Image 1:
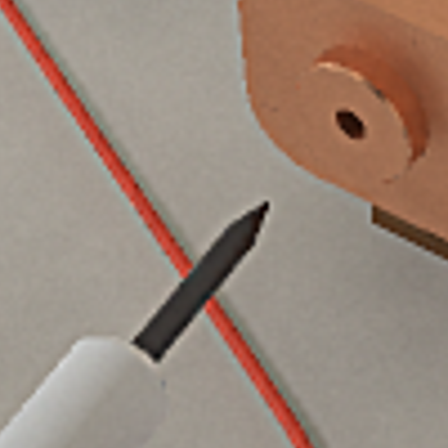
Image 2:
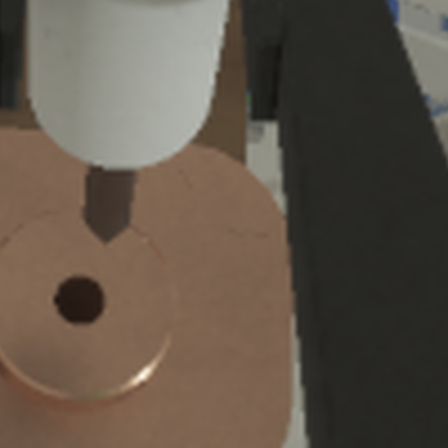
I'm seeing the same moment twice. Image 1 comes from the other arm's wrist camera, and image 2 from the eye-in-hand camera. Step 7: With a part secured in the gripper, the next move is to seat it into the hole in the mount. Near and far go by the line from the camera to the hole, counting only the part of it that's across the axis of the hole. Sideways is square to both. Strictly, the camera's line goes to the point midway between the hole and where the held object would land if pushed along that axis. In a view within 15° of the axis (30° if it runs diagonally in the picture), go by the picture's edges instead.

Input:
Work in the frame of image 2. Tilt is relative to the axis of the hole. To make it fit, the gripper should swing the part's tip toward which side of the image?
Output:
Left
